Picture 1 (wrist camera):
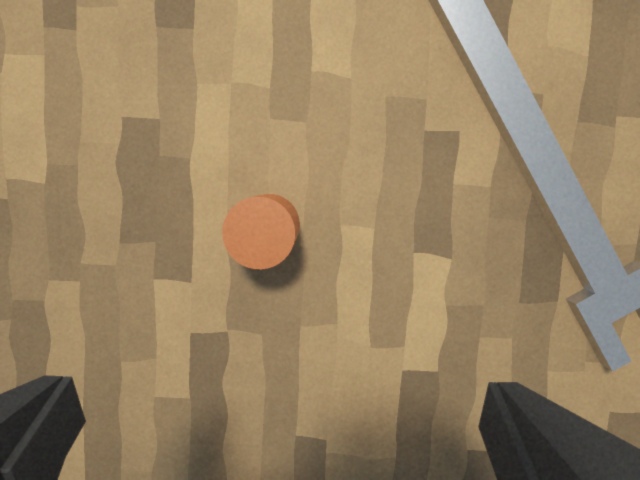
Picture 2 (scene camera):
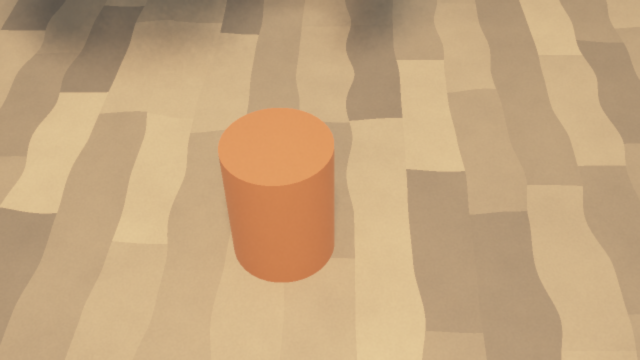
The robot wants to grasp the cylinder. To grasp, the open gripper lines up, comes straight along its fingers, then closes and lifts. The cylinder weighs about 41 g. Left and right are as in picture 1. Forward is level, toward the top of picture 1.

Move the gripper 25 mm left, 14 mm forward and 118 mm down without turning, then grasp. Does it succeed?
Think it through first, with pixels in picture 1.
Open fingertips: [151, 262] and [354, 265]
Their height above the table: 44 mm
Way in: clear.
The fingers overlap it by 3 mm from their tips.
They meet a corner or a slope.
That's too steep for friction to hold.
Answer: No
